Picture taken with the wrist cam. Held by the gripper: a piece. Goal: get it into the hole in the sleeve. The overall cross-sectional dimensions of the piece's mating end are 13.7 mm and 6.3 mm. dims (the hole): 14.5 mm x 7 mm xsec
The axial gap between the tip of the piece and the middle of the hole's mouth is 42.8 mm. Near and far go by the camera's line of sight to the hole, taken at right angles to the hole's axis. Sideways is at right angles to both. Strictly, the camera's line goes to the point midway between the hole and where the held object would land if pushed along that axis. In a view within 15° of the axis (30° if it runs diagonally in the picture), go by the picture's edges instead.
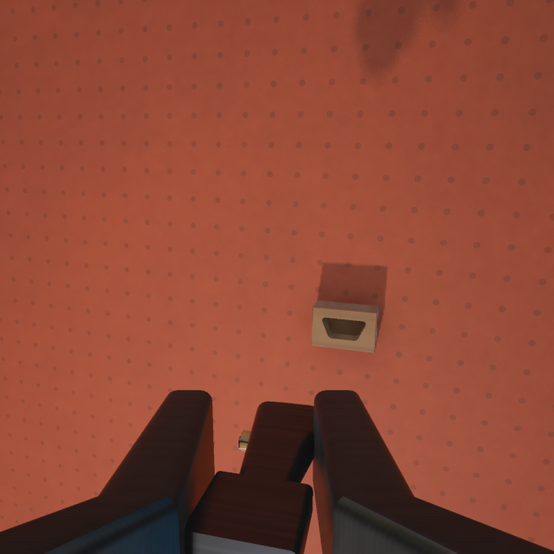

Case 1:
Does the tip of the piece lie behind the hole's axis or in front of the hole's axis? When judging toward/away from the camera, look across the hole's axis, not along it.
Behind
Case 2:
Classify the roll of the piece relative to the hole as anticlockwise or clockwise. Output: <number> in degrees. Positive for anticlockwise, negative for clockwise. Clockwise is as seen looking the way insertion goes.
2
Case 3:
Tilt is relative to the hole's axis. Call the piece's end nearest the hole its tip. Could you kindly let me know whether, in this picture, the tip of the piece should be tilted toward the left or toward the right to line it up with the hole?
The tip should be tilted toward the right.
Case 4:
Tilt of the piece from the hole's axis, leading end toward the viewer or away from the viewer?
Away
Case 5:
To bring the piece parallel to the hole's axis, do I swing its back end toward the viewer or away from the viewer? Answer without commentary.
Away
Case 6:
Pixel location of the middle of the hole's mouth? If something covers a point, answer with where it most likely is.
[343, 329]
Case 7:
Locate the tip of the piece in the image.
[295, 410]
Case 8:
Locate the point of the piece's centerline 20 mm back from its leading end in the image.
[276, 457]
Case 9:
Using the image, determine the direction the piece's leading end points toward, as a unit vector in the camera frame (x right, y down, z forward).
[0.23, -0.14, 0.96]
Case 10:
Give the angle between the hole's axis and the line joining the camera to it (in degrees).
18
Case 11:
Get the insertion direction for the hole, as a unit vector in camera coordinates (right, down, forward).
[0.28, -0.17, 0.95]
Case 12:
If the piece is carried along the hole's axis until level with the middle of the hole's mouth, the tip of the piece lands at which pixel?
[325, 350]
